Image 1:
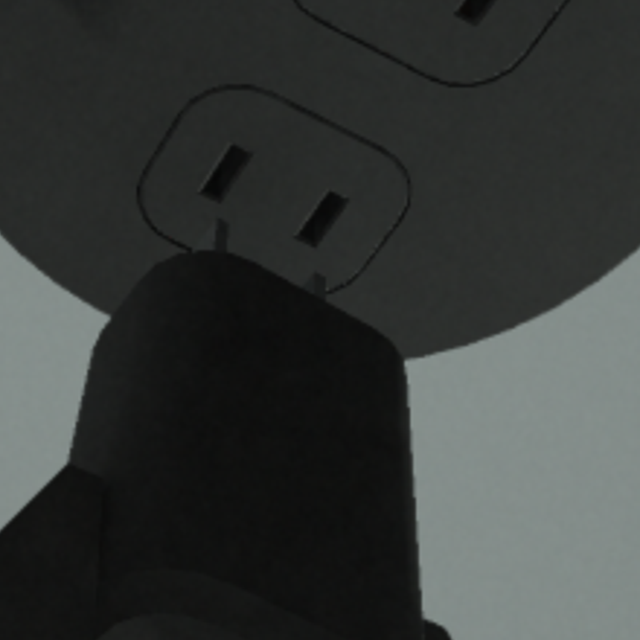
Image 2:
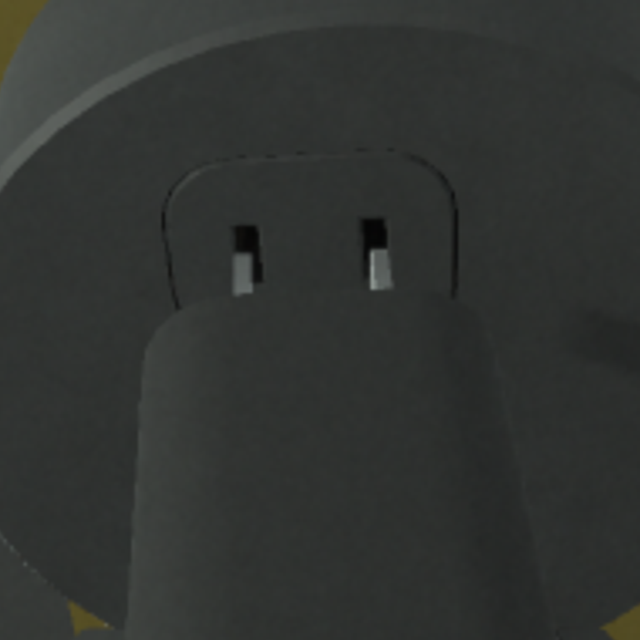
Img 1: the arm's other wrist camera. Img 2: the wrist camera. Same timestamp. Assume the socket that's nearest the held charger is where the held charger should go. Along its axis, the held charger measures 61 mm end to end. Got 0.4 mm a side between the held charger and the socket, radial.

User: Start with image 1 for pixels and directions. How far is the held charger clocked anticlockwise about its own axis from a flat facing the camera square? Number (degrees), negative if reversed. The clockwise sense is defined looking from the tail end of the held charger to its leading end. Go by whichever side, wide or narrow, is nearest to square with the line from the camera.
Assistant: -29

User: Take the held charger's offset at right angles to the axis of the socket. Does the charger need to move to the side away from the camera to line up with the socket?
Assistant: No

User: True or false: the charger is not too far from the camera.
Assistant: False

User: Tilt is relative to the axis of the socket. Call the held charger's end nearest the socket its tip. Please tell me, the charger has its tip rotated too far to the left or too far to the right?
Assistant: Too far to the right.

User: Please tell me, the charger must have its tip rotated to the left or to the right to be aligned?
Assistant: To the left.

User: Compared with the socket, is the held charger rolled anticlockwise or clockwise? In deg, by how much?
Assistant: Clockwise, 3 deg

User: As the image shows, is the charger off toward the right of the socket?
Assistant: No
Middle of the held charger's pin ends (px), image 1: (257, 265)
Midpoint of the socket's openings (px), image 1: (273, 196)
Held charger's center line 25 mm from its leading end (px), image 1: (245, 415)
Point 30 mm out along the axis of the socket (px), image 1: (275, 367)
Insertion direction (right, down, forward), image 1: [0.01, -0.58, 0.81]
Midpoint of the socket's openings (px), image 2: (312, 253)
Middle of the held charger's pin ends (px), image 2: (311, 277)
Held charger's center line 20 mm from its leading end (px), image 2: (321, 413)
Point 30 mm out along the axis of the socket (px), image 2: (312, 454)
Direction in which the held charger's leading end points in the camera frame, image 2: [-0.06, -0.58, 0.81]
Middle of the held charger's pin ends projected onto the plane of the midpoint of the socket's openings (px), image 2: (311, 223)
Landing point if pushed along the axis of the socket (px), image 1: (257, 218)

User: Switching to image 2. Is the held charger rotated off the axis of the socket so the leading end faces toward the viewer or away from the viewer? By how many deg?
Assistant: 0 deg

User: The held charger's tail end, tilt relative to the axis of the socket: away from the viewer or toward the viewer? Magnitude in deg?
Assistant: 0 deg
